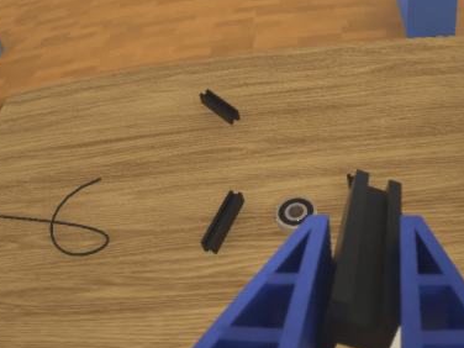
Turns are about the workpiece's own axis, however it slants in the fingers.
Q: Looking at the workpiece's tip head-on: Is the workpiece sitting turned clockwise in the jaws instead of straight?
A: no
